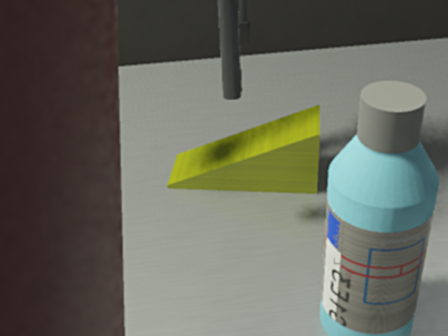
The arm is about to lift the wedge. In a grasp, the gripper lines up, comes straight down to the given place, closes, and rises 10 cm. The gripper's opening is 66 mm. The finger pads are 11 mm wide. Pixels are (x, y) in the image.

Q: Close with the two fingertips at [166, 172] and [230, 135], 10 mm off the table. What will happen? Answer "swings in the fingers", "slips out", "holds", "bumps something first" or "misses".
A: slips out
